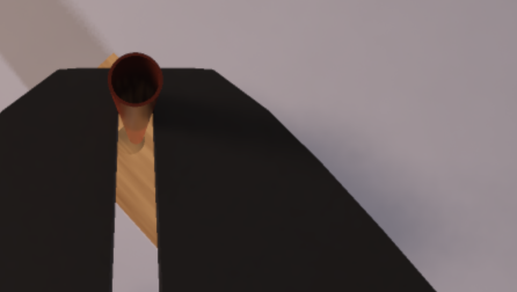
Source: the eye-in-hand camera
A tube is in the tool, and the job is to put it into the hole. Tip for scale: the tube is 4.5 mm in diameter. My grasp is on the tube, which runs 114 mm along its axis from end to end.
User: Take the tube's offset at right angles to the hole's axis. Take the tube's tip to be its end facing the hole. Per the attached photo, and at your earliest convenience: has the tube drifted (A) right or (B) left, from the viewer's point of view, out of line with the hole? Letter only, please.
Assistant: A
